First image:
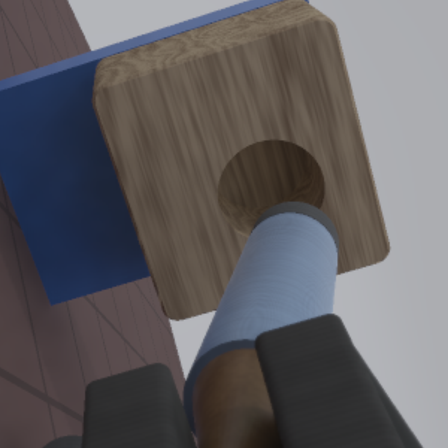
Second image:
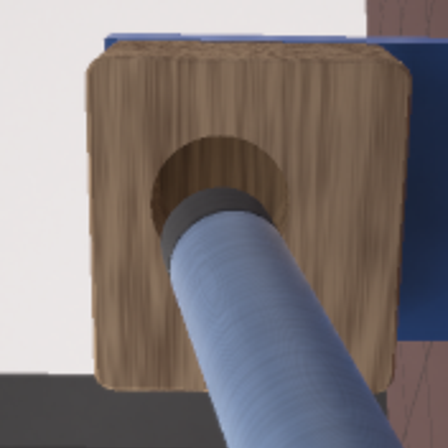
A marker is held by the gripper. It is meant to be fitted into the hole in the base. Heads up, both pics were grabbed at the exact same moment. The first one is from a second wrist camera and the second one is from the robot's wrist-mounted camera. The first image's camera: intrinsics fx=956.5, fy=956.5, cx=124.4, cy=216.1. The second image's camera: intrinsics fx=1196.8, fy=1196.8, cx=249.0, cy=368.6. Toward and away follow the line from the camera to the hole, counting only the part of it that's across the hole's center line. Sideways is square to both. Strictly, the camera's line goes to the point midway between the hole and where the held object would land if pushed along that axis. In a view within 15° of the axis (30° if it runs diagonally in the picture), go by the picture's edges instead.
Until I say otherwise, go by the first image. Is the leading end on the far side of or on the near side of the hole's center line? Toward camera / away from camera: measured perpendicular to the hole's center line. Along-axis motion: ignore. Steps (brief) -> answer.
The first image: leading end at (294, 242), hole at (271, 191)
The second image: leading end at (216, 238), hole at (220, 205)
Let g be the gap along the axis, d the offset away from the first image's camera, and s the offset to the right in the first image
s ≈ -0.1 mm
In the first image it looks 10.8 mm out along the axis: 0.35 g + 0.94 d = 10.8
In the second image it looks 4.8 mm out along the axis: 0.21 g - 0.95 d + 0.22 s = 4.8
Solving: g = 27.9 mm, d = 1.1 mm
Answer: far side

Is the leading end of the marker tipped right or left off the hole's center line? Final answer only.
right

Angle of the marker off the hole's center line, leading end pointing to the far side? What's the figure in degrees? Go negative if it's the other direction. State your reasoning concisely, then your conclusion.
Leading end at (294, 242)
50 mm back along its center line: (269, 335)
If it were straight, that would be at (354, 371)
The difference has a component of 59.7 px to the near side
At about 6.21 px/mm, that's 59.7 / 6.21 = 9.6 mm
Its back end leans asin(9.6 / 50) = 11° that way, so its leading end points to the far side
Answer: 11
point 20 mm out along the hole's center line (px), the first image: (286, 223)
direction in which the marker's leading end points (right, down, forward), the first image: [0.24, -0.24, 0.94]
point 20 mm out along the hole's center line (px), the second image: (218, 233)
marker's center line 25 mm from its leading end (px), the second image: (251, 315)
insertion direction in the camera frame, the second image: [0.00, -0.34, 0.94]
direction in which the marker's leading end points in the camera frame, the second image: [-0.20, -0.49, 0.85]
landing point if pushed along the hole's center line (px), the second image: (220, 199)
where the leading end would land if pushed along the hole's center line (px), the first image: (272, 196)
